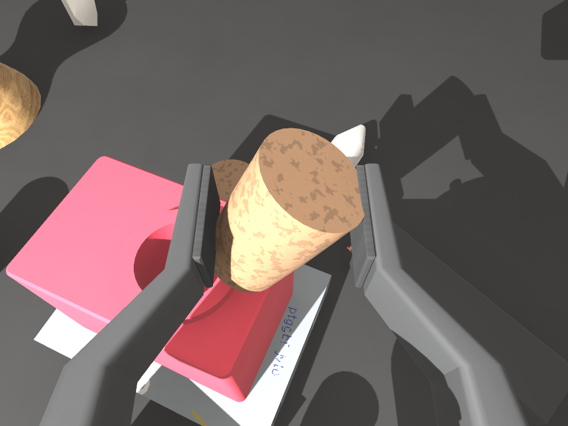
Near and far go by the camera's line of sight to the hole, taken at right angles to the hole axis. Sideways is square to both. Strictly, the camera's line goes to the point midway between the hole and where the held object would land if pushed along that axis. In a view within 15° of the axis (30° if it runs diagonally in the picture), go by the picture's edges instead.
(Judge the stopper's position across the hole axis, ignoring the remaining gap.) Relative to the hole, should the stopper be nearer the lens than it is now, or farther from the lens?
Farther
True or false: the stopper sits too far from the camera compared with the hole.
False
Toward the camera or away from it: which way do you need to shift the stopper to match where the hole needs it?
Away
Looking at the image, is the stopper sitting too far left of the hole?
No
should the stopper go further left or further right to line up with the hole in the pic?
further left
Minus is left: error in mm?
20.5 mm
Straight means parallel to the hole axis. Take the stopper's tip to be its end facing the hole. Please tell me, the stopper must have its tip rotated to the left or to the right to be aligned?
To the right.
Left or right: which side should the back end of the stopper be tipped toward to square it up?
Left
